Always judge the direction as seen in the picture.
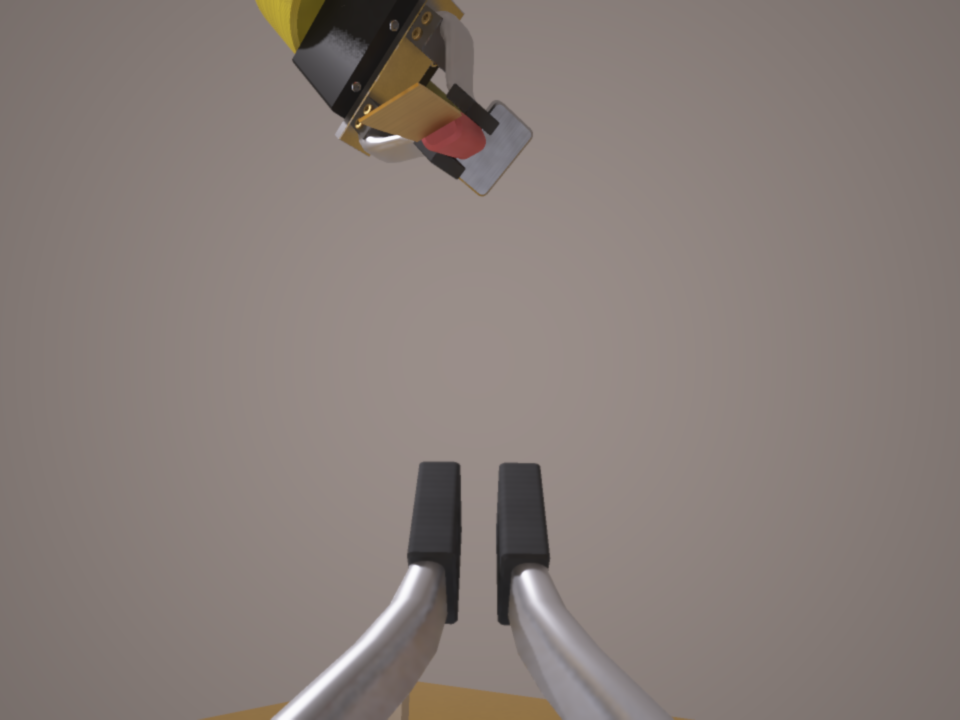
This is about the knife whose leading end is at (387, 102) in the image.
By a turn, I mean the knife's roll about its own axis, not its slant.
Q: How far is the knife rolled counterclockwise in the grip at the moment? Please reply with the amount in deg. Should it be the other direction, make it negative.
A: -24
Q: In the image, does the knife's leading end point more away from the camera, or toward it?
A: toward
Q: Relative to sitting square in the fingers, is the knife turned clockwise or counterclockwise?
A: clockwise
